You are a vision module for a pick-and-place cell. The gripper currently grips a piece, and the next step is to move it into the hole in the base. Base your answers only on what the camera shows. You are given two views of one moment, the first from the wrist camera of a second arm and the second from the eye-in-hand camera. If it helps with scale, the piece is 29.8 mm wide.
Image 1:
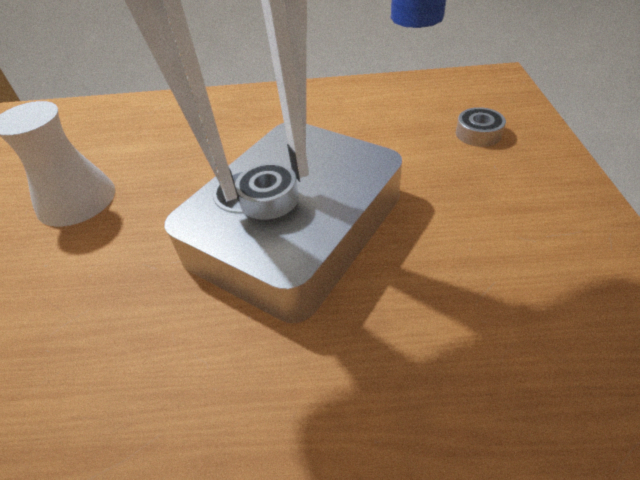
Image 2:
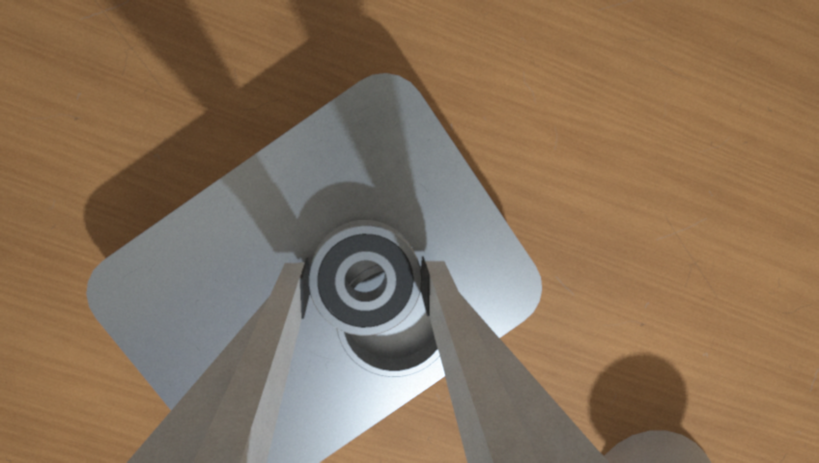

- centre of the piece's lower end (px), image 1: (269, 198)
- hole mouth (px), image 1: (245, 189)
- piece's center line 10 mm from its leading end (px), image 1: (265, 183)
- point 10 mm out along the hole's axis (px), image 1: (241, 173)
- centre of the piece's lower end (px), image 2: (364, 272)
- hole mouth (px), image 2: (395, 320)
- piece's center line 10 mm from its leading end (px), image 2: (365, 280)
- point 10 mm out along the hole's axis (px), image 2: (397, 331)
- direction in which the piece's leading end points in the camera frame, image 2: [-0.10, -0.14, 0.99]
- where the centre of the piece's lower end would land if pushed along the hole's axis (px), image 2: (364, 271)
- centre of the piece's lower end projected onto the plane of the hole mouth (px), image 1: (270, 201)

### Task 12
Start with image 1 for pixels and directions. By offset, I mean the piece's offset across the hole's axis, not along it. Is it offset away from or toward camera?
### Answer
Toward

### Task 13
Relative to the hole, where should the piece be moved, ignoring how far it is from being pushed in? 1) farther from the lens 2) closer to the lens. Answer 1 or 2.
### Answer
1

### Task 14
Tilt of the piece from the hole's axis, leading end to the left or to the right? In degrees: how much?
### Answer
right, 2 deg

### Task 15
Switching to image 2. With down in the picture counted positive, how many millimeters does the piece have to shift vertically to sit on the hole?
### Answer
14.7 mm

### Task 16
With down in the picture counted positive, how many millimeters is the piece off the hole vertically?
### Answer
-14.7 mm

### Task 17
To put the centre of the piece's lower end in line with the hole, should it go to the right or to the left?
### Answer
right
